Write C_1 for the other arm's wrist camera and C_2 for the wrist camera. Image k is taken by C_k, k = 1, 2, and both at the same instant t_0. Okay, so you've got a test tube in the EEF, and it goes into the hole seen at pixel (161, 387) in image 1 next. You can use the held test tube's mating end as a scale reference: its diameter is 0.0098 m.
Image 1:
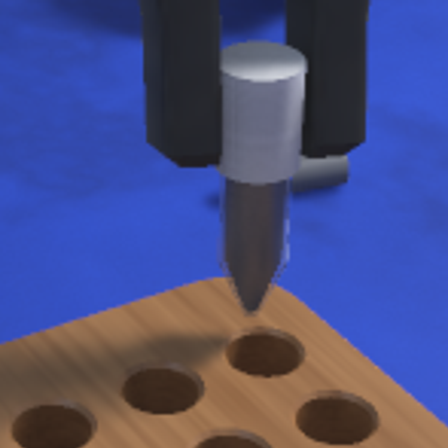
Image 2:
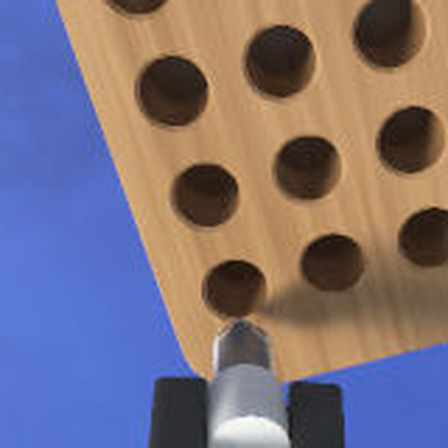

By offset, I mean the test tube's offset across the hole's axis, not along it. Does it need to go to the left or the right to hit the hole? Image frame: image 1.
left
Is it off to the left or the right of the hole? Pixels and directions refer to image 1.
right
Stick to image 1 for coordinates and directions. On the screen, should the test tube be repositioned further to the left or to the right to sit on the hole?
It should be repositioned further to the left.
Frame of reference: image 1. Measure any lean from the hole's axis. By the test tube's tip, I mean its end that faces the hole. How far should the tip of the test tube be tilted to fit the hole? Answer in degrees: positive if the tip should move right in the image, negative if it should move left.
-2.2°
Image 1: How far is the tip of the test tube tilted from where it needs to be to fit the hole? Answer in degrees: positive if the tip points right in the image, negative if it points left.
+2.2°
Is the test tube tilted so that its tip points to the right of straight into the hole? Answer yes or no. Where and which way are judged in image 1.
yes
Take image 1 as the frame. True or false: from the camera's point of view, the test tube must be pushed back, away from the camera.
False
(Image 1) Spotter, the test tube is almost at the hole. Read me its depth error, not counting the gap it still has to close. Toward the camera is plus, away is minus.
-14.2 mm
